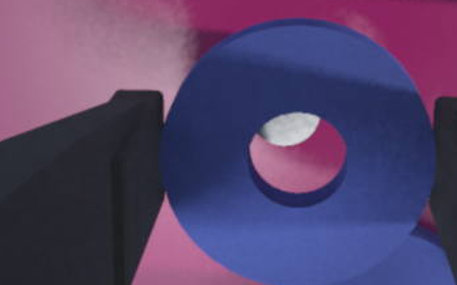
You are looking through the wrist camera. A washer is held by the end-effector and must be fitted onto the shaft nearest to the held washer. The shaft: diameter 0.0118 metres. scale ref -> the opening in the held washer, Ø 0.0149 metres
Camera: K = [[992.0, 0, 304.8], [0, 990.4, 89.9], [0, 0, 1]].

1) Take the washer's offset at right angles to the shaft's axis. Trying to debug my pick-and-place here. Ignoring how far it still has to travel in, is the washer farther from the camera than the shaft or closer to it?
Farther
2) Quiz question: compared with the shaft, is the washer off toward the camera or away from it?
Away from it
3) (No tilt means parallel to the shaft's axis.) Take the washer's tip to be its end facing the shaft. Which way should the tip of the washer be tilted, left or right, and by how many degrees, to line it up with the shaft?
Right, 3 degrees
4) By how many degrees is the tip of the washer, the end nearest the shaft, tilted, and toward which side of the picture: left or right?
3° to the left
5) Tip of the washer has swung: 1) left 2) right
1
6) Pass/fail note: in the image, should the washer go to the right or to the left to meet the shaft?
To the left
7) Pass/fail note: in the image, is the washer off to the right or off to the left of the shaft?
Off to the right
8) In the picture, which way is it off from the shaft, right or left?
right
